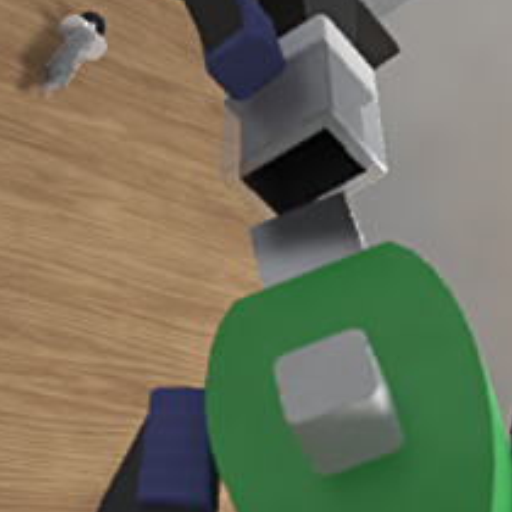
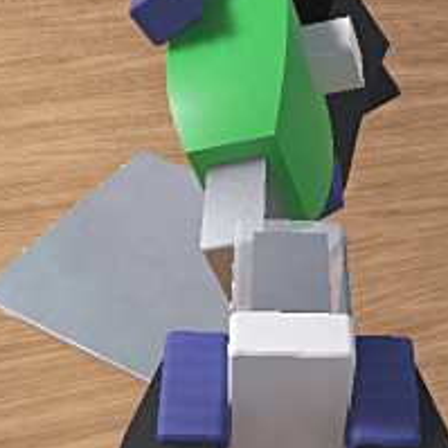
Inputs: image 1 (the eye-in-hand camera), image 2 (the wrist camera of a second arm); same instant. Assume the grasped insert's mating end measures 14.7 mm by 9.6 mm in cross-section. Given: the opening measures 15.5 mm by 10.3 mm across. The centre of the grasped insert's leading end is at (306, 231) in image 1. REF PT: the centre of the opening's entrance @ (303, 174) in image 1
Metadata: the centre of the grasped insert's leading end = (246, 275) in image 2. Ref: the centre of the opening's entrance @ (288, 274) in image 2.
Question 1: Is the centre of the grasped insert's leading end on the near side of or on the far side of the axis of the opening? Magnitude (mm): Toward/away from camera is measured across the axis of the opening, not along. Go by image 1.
far side, 7 mm

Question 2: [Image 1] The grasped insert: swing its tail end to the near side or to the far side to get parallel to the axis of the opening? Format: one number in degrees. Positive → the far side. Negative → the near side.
6

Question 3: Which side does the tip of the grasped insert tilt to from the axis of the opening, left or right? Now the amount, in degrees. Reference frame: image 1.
left, 8°

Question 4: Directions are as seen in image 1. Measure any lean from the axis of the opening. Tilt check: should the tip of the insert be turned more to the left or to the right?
right

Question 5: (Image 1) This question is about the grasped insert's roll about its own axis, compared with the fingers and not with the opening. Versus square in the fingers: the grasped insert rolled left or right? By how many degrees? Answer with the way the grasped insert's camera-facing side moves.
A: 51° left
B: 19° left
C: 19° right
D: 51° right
B

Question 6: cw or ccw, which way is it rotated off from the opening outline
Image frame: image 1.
cw

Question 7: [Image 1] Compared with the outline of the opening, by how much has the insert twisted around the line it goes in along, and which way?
Clockwise, 17°.
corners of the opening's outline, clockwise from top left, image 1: (239, 178), (325, 126), (367, 171), (282, 219)
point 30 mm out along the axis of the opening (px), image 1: (310, 328)
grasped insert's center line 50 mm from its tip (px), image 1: (381, 491)
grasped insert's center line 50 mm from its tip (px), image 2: (256, 65)
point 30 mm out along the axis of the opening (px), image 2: (287, 157)
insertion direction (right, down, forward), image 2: [-0.01, 0.70, -0.71]
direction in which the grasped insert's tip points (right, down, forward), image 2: [-0.02, 0.82, -0.58]
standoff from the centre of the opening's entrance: 4 mm
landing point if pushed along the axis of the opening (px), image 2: (245, 294)
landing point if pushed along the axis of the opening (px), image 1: (305, 212)
